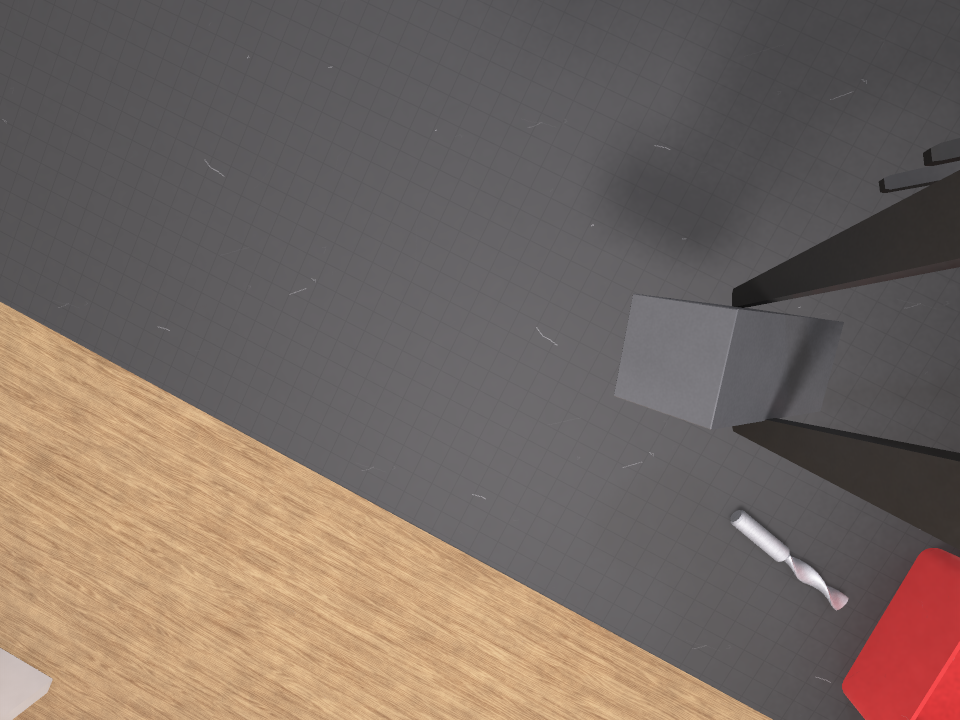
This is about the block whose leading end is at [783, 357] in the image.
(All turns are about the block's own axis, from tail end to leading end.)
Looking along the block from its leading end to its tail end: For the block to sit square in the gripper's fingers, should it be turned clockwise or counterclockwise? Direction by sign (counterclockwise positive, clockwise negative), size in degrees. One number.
-13

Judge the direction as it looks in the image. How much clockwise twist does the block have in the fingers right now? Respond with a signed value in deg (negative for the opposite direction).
13
